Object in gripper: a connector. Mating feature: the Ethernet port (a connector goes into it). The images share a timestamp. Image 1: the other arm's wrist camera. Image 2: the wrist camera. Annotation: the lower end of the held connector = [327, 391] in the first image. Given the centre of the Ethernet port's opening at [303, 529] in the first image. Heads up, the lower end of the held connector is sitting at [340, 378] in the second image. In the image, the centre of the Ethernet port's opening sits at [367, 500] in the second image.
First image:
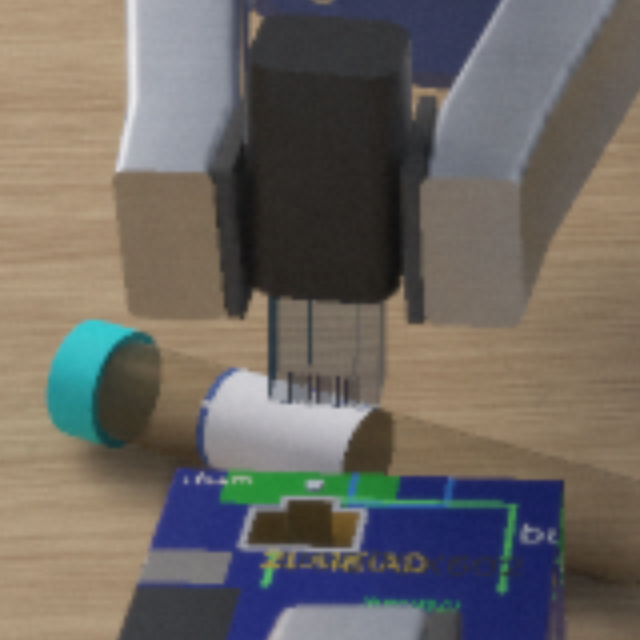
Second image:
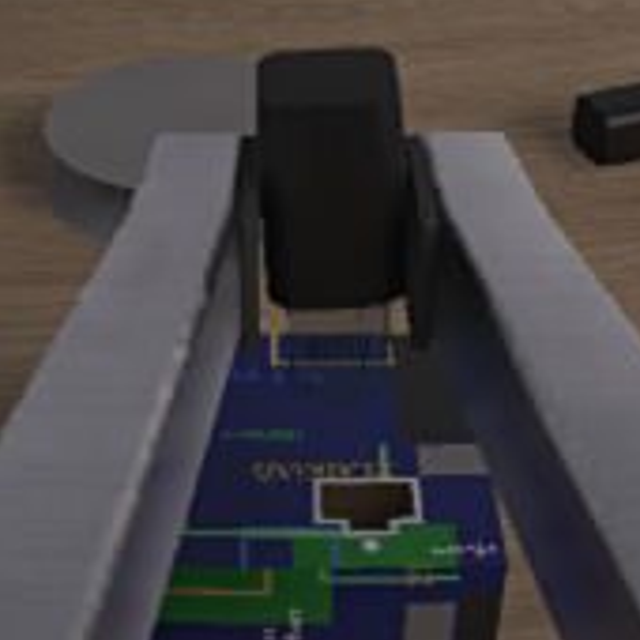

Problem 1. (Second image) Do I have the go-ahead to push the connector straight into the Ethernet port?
No. Swing the connector's upper end 4° right, pivoting on its leading end. Shift the connector 4.0 mm right and 0.9 mm towards the camera. Then slide it straight in.
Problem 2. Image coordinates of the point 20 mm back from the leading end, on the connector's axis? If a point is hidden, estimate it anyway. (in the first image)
[328, 227]
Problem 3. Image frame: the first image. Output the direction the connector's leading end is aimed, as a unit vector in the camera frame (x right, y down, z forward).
[-0.07, 0.83, 0.55]
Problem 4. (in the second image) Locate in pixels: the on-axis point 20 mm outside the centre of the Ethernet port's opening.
[374, 378]
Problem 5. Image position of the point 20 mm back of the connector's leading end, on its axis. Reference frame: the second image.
[334, 239]
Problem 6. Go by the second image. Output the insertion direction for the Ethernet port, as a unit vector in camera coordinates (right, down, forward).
[0.00, 0.91, 0.41]
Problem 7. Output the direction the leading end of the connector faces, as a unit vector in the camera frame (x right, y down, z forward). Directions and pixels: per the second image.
[0.06, 0.91, 0.41]
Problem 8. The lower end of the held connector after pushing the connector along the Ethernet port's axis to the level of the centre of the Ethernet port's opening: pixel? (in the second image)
[335, 494]
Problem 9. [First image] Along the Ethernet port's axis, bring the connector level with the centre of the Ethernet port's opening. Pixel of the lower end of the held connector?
[337, 536]
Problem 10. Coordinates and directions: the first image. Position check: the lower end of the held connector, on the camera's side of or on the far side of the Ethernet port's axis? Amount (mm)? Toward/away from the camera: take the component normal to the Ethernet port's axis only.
1.9 mm to the camera's side
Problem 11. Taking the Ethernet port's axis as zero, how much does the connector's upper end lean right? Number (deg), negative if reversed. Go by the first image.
4
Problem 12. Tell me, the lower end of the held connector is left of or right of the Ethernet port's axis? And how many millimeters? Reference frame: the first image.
3.7 mm right
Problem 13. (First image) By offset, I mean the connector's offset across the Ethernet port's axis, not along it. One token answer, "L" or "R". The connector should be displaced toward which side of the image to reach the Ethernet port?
L
